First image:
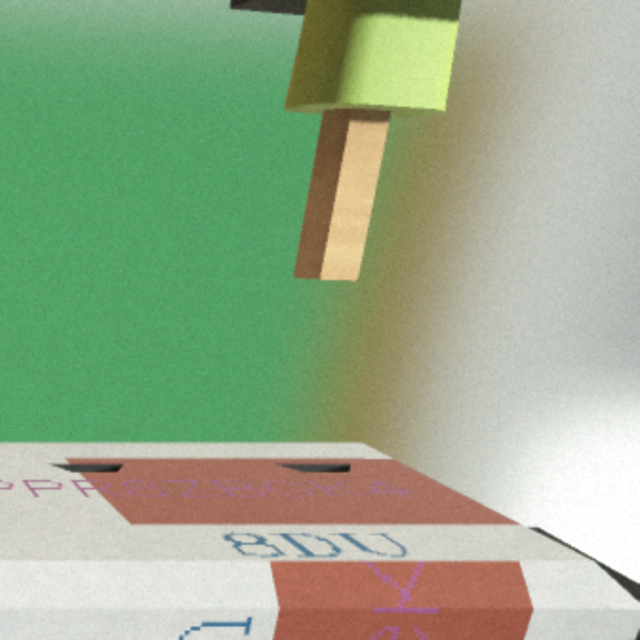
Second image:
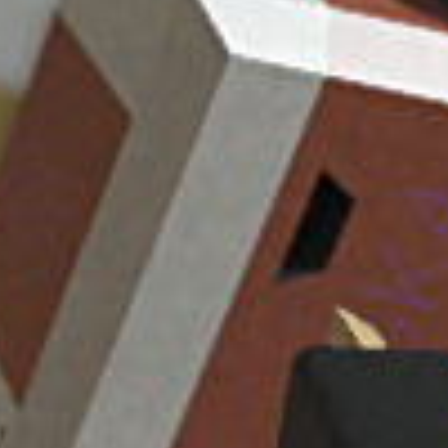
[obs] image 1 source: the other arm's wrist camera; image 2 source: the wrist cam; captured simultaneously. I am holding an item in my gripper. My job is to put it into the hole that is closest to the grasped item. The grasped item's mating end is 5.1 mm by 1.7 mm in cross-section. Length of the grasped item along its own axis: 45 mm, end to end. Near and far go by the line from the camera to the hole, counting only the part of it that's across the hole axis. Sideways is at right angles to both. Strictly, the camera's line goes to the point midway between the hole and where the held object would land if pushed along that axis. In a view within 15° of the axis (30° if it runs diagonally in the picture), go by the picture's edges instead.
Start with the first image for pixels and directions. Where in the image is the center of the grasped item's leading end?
(330, 279)

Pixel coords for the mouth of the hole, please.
(319, 468)

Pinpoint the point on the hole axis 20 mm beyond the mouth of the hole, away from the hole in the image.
(381, 184)

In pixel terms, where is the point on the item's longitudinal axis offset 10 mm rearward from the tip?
(358, 132)

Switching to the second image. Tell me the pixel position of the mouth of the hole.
(318, 231)

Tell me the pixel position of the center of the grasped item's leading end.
(344, 364)

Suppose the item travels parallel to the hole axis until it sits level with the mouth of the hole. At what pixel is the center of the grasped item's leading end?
(238, 217)

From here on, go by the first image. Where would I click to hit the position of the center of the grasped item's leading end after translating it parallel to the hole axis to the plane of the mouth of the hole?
(293, 454)

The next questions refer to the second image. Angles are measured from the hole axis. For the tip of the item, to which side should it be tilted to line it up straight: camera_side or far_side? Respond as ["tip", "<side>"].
["tip", "camera_side"]

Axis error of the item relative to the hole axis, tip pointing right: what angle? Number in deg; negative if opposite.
1.7

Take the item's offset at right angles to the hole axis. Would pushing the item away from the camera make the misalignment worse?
No

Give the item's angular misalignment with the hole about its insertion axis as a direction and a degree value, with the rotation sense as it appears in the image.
anticlockwise 12.0 deg

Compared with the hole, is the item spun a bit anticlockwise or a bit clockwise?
anticlockwise

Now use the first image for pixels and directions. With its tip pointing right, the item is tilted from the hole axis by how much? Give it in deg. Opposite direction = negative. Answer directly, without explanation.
1.0

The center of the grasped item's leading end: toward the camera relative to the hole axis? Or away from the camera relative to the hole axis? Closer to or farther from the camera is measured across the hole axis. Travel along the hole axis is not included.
Away

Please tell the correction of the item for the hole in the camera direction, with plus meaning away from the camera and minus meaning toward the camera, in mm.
-3 mm
